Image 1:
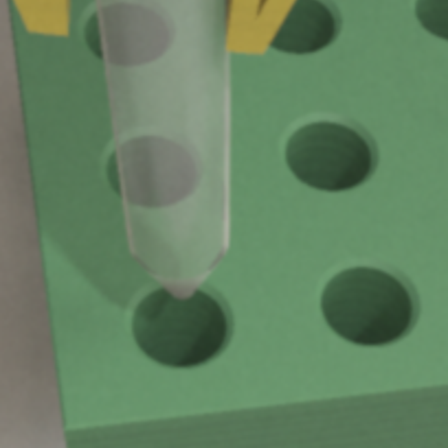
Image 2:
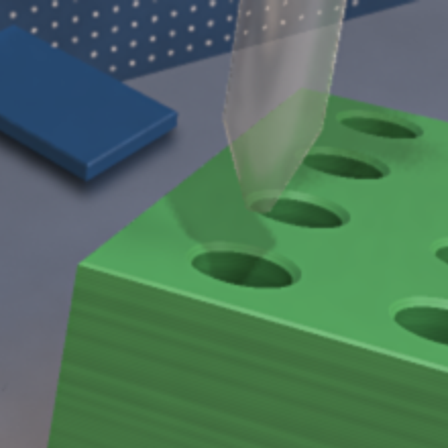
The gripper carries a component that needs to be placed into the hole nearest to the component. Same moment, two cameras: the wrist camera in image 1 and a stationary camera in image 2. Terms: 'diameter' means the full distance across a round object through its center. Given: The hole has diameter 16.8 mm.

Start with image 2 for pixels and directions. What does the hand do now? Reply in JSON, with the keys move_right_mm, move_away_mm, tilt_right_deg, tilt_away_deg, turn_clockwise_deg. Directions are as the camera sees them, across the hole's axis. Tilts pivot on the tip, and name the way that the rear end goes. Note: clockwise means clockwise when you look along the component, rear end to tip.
{"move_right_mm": -0.3, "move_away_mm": -0.2, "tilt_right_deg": 3, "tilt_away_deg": -1, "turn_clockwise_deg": 0}
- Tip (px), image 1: (182, 289)
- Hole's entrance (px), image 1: (179, 321)
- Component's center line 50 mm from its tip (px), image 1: (167, 58)
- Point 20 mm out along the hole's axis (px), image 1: (182, 253)
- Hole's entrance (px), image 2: (243, 264)
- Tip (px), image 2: (257, 208)
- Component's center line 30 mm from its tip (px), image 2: (289, 18)
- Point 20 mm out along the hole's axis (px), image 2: (270, 147)
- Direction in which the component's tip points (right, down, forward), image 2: [-0.06, 0.87, 0.49]
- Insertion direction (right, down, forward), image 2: [-0.11, 0.85, 0.51]
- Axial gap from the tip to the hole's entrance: 9.7 mm
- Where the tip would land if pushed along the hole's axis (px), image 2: (245, 264)
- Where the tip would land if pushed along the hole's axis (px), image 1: (180, 320)
